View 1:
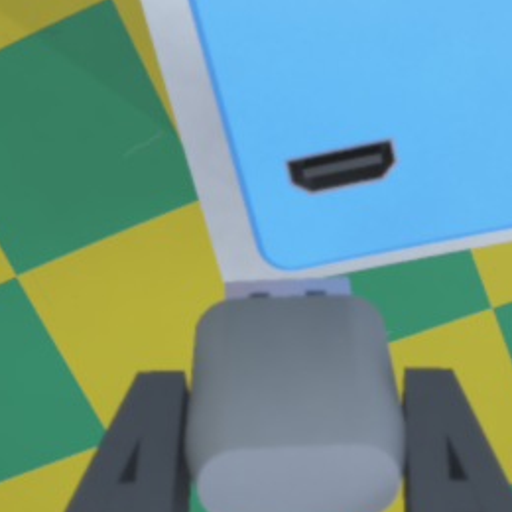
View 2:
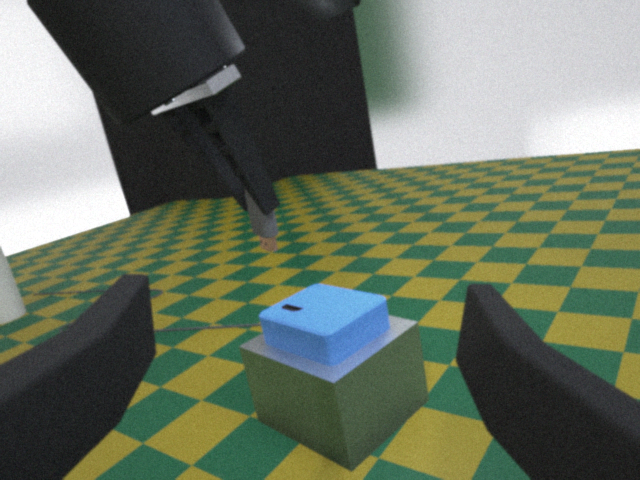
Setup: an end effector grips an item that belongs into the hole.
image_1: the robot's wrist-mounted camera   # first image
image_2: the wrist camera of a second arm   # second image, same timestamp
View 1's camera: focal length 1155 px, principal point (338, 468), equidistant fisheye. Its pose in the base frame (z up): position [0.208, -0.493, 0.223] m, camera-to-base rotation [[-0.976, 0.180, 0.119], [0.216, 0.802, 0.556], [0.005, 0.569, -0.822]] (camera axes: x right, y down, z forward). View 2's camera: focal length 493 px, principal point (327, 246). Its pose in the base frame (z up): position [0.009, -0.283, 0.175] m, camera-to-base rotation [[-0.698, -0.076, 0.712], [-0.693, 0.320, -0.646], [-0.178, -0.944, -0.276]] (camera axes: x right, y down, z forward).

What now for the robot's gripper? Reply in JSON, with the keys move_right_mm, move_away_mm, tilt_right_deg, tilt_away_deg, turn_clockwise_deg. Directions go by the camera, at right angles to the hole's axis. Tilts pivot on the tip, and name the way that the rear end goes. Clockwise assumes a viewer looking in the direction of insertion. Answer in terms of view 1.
{"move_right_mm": 6.5, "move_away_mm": -3.0, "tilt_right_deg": -3, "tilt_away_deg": 0, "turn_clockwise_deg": -12}
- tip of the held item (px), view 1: (287, 295)
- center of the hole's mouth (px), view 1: (342, 168)
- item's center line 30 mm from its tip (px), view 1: (295, 439)
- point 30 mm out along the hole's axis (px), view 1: (344, 254)
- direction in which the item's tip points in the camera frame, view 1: [-0.06, -0.57, 0.82]
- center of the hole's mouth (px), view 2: (291, 308)
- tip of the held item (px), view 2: (268, 248)
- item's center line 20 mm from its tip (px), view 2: (261, 214)
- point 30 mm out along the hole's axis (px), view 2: (280, 258)
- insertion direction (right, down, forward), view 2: [0.18, 0.94, 0.28]
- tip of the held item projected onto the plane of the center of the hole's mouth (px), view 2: (281, 306)
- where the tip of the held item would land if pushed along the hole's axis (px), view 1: (296, 186)
